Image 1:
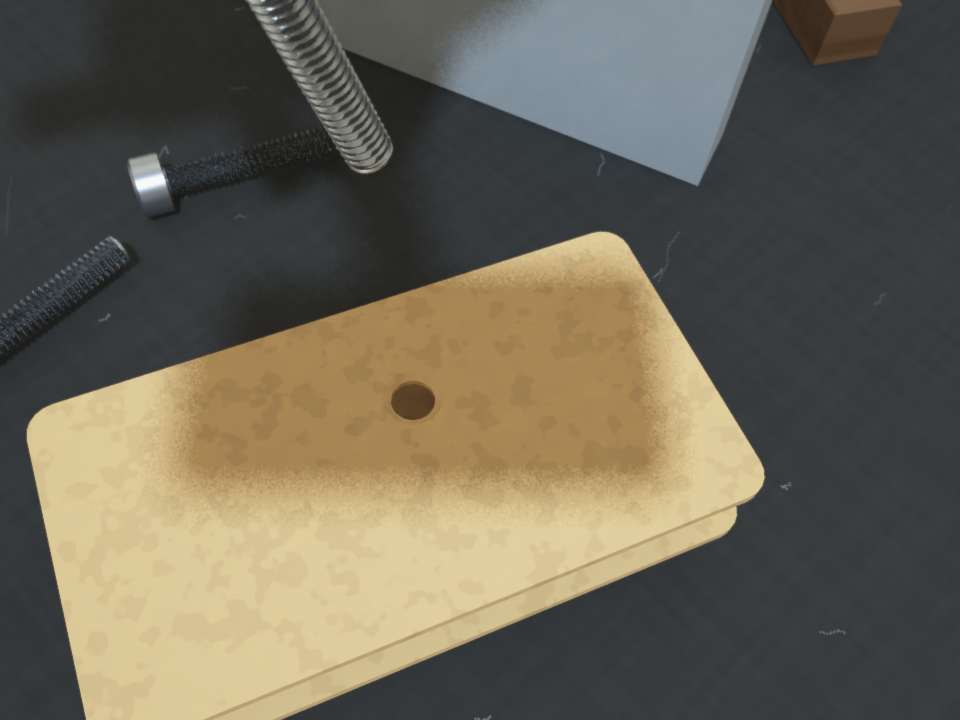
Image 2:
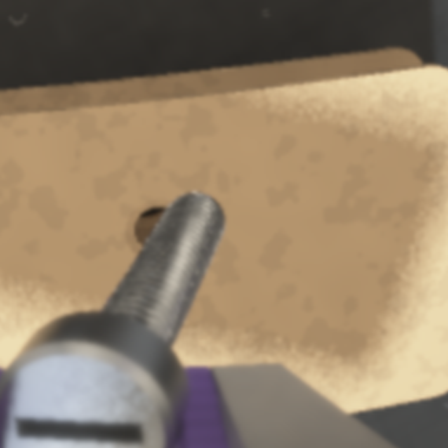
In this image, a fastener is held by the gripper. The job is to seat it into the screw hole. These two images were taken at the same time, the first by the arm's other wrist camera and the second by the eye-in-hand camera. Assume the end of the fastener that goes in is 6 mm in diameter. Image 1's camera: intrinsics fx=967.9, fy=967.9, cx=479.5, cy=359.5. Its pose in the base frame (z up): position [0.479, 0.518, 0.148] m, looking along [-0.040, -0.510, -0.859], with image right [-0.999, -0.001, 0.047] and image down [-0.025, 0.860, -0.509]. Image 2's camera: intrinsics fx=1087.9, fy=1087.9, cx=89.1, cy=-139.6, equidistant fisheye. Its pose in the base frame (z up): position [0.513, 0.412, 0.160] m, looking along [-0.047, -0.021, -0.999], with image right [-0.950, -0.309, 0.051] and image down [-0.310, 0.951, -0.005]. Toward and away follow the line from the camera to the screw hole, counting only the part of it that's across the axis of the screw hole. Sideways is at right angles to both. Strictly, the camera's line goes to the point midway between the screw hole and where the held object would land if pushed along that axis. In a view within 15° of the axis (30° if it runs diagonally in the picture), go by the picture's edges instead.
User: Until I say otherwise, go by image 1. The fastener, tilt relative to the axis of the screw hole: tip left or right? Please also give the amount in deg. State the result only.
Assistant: 17 deg right
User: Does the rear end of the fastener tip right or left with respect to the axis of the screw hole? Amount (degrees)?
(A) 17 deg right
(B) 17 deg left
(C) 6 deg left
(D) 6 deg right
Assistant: B
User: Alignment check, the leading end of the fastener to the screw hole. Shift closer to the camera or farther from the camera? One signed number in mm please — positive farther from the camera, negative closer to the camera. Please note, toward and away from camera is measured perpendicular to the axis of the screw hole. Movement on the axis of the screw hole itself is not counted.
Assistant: -13.2
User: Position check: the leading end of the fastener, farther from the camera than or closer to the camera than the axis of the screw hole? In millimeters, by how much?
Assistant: 13.2 mm farther
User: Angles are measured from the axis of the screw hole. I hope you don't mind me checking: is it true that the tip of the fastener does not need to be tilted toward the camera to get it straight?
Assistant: No
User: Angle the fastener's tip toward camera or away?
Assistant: toward
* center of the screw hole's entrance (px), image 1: (412, 397)
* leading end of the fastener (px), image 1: (370, 154)
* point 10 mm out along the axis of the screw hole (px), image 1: (412, 361)
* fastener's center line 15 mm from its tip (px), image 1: (320, 67)
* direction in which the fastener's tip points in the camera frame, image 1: [0.25, 0.42, 0.88]
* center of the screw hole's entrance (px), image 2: (159, 231)
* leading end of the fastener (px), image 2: (196, 220)
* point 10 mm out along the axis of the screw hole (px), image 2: (168, 258)
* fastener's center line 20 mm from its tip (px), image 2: (153, 298)
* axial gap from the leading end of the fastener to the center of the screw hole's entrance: 36.2 mm
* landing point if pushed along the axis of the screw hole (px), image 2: (154, 129)
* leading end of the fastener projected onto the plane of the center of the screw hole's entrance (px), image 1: (382, 321)
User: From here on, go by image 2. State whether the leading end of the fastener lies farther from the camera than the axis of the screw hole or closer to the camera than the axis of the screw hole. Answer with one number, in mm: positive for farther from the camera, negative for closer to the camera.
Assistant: -13.1
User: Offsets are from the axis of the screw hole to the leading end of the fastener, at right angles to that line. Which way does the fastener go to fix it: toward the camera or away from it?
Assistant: Away from the camera, 13.1 mm.
